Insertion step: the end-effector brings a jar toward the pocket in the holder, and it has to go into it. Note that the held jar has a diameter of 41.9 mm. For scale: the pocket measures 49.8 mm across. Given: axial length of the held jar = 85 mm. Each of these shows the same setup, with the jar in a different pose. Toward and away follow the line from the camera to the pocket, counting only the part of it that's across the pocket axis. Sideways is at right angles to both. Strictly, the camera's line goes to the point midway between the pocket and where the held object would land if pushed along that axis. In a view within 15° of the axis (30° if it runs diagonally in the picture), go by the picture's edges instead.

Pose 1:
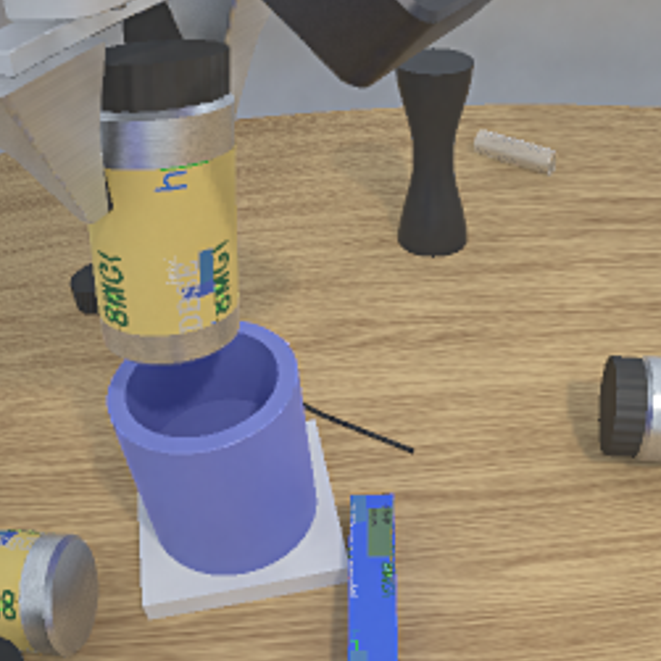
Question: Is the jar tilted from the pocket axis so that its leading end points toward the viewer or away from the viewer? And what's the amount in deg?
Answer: 8° toward
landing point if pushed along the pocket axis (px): (183, 379)
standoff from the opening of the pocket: 19.0 mm

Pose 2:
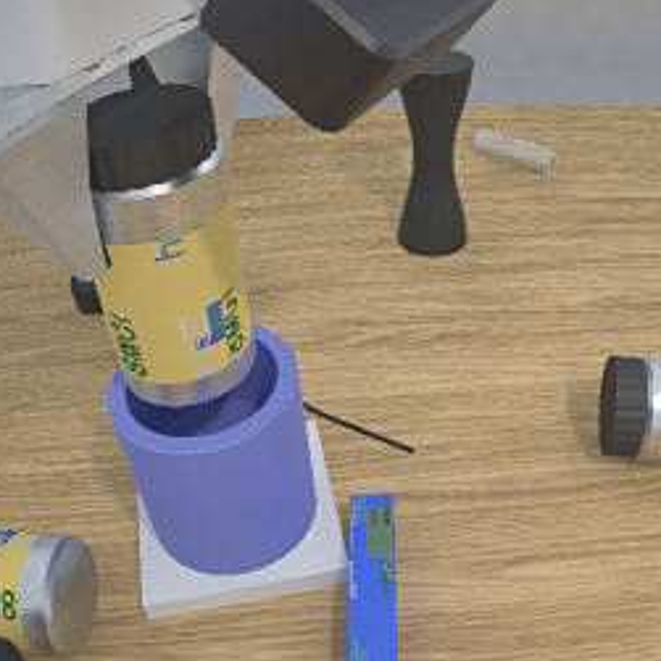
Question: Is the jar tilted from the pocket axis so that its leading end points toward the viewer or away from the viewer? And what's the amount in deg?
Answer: 0°
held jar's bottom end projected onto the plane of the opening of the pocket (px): (194, 378)
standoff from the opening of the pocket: 6.0 mm

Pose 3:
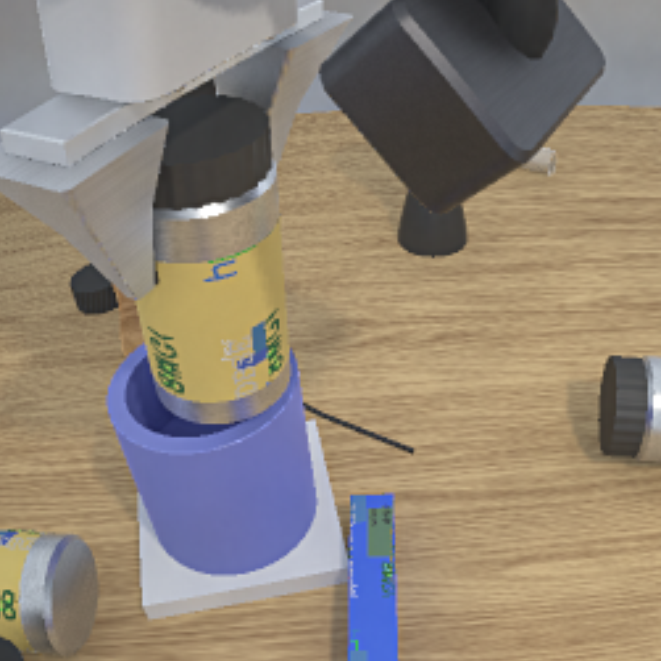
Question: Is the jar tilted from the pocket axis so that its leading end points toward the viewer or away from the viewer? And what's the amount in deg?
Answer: 2° away
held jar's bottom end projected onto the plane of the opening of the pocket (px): (225, 387)
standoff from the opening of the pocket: 3.6 mm

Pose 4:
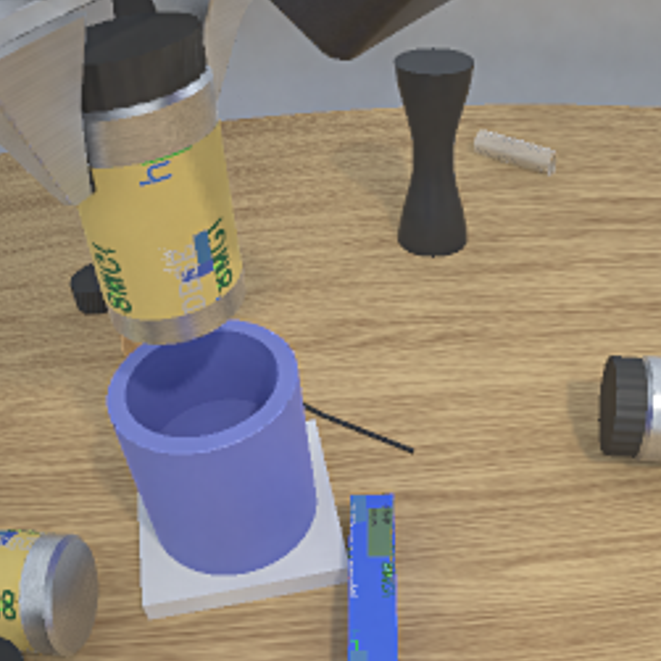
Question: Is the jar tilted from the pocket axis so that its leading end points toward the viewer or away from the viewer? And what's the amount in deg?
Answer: 0°
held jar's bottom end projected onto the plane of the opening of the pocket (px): (194, 367)
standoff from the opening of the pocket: 25.5 mm

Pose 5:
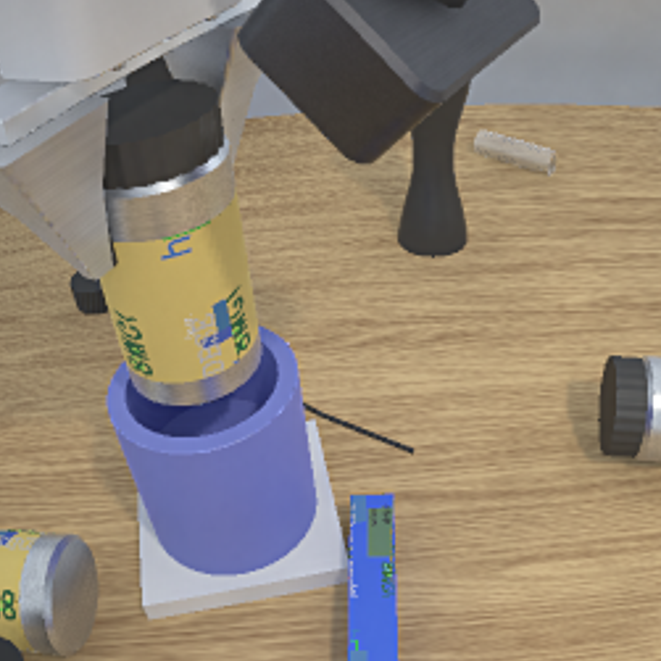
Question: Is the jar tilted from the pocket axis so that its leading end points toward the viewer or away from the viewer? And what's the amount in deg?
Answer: 0°
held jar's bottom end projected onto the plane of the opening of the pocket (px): (200, 380)
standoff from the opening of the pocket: 7.3 mm

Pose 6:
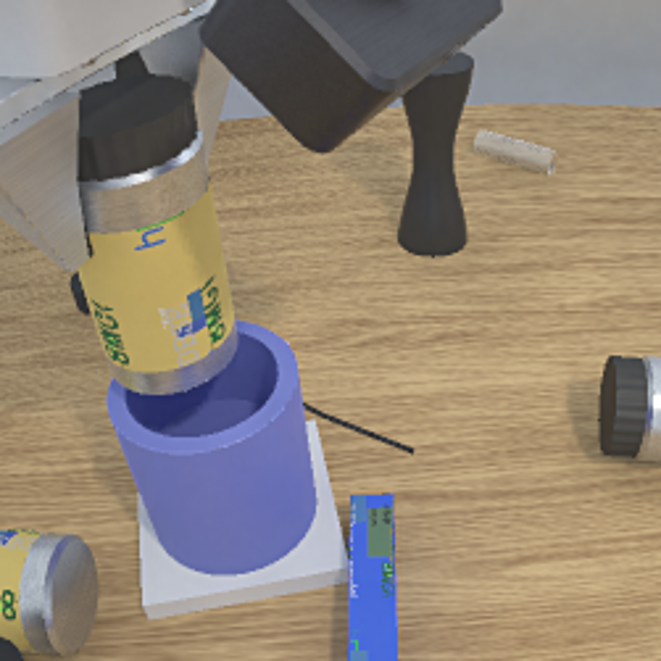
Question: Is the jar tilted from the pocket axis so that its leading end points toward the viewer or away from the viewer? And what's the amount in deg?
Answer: 0°
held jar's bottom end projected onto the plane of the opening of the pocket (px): (179, 372)
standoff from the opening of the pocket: 8.1 mm

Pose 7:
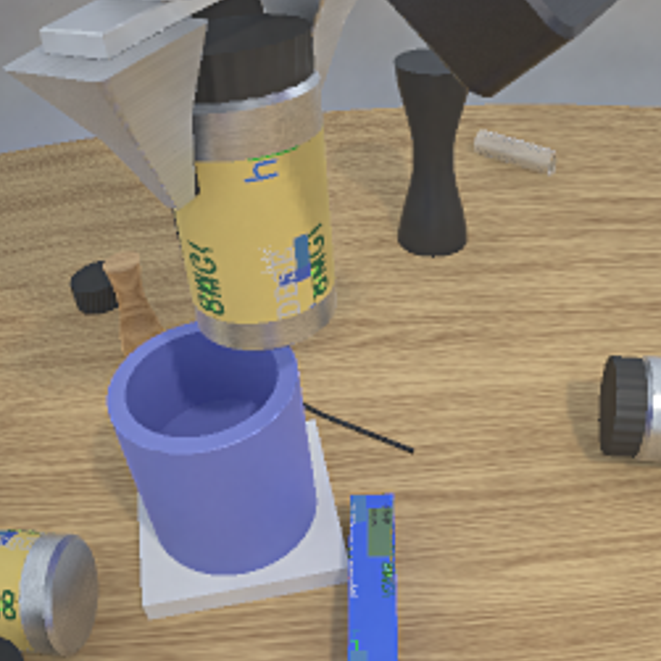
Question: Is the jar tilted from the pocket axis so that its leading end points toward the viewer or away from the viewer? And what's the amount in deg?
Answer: 4° toward
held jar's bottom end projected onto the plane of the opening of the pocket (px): (276, 369)
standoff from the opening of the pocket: 22.3 mm

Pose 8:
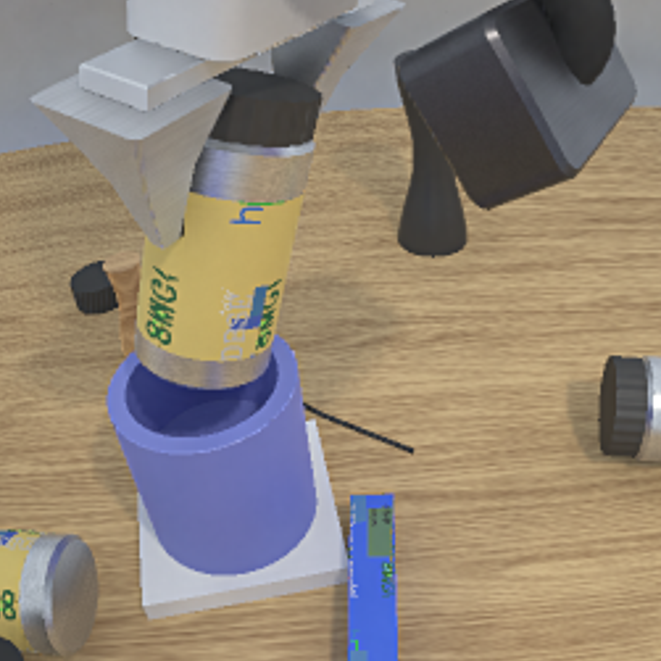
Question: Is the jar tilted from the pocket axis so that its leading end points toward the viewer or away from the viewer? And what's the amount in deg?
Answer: 6° toward
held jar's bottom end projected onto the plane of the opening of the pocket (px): (207, 380)
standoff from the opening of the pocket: 10.5 mm
